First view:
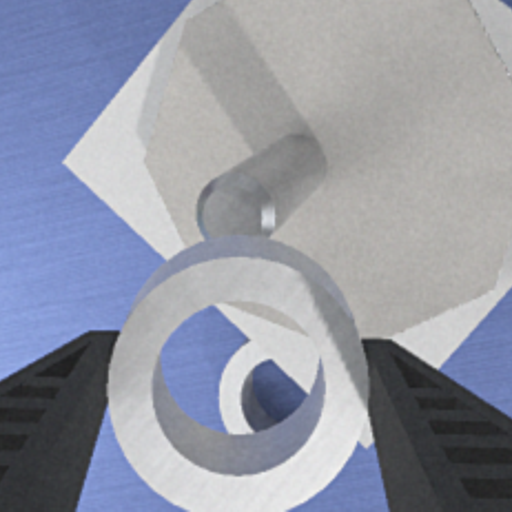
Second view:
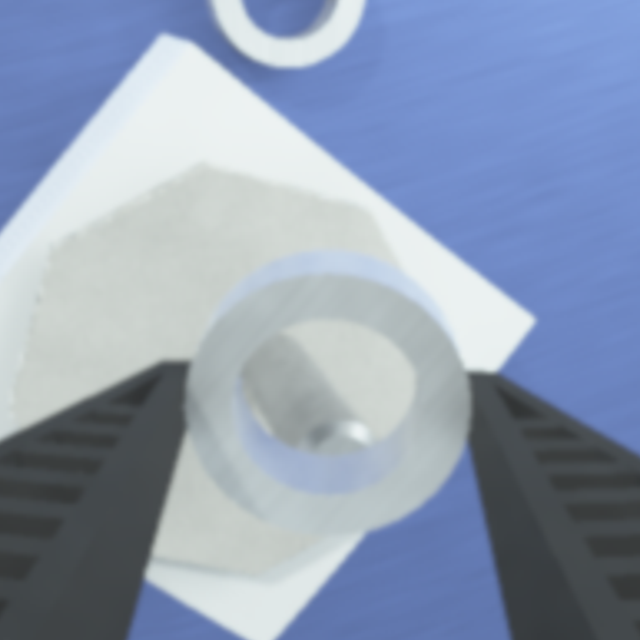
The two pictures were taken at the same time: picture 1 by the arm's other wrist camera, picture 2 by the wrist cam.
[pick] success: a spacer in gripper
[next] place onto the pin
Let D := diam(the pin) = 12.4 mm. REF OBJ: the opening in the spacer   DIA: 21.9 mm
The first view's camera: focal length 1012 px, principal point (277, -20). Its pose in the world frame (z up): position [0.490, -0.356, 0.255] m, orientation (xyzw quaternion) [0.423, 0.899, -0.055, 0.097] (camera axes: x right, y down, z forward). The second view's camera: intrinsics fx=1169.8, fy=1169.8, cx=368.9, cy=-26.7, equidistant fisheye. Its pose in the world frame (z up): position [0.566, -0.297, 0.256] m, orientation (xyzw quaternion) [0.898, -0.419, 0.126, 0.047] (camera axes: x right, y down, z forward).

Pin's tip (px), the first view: (232, 216)
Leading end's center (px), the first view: (240, 354)
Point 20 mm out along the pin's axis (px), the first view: (191, 249)
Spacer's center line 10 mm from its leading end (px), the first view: (239, 381)
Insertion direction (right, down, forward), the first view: [0.22, 0.02, 0.98]
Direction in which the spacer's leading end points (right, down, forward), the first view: [-0.02, 0.02, 1.00]
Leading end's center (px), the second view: (328, 376)
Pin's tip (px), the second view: (340, 465)
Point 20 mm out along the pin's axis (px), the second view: (380, 525)
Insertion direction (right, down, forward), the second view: [-0.27, 0.02, 0.96]
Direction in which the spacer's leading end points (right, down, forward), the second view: [-0.02, 0.02, 1.00]
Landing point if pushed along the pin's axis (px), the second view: (311, 353)
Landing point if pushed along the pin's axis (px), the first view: (257, 331)

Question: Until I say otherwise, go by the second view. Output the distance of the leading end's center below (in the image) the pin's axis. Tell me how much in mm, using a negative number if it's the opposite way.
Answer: -16.7

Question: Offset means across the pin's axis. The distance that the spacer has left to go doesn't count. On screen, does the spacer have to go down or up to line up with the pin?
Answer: Down

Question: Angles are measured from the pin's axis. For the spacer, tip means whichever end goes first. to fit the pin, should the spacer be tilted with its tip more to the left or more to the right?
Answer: left

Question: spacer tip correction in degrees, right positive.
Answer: -14

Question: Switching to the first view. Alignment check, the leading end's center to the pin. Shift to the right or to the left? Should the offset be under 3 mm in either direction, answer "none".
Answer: Left
